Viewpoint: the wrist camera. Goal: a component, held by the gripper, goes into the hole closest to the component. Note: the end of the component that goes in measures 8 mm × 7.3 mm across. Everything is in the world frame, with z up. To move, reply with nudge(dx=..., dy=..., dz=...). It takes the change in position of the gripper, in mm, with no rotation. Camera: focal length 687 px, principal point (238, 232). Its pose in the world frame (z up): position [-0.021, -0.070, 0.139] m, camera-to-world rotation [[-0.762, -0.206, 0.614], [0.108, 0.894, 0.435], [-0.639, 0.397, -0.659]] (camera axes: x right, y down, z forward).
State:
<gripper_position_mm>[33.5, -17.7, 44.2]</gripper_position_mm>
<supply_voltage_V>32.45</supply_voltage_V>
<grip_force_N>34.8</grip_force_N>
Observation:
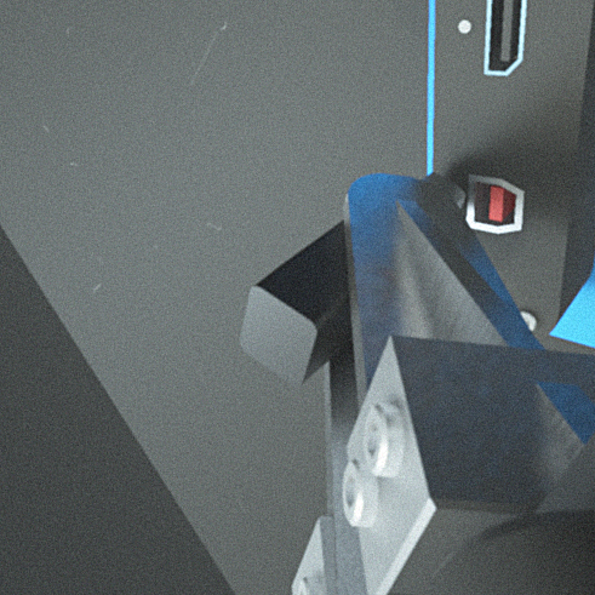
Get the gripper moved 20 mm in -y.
nudge(dx=0.0, dy=-20.0, dz=0.0)
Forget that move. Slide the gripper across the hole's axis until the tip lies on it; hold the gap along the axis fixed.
nudge(dx=-8.6, dy=0.9, dz=0.0)
